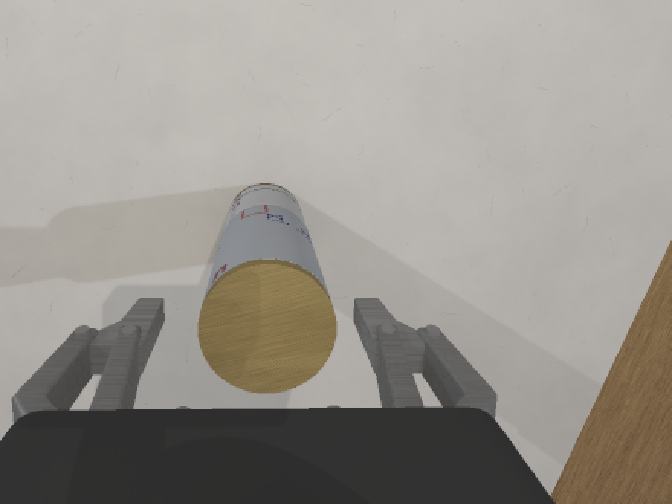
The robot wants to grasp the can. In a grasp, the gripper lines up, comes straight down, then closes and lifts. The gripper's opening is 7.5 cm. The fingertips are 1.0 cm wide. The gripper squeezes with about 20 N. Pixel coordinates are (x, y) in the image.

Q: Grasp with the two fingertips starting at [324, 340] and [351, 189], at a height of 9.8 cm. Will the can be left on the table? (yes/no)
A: yes
